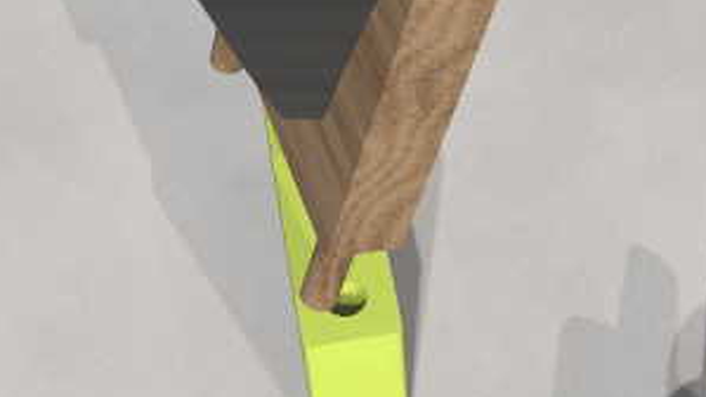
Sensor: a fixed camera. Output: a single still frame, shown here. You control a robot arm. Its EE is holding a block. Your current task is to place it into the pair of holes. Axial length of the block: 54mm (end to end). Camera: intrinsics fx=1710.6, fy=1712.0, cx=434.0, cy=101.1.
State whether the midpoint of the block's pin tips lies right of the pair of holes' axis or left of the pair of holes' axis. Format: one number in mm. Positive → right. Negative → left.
-6
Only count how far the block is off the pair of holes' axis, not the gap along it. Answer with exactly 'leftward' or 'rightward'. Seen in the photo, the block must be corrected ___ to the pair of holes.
rightward
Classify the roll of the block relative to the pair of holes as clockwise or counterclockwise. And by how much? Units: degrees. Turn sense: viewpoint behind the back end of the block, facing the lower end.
counterclockwise, 11°
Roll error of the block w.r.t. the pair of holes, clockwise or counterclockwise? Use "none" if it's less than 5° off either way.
counterclockwise
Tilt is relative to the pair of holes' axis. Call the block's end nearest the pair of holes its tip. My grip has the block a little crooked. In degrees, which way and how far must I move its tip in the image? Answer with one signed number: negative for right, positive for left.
-16°
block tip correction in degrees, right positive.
16
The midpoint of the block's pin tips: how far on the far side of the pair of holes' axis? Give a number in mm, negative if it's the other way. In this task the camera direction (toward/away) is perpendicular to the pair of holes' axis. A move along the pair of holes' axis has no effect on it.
0
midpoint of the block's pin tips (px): (269,175)
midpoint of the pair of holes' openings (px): (322,175)
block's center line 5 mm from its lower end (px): (277,148)
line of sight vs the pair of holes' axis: 39°
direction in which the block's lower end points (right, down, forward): [-0.25, 0.67, 0.70]
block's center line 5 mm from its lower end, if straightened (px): (265,149)
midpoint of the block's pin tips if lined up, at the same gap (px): (321,166)
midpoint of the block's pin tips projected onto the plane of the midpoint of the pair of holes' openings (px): (270,185)
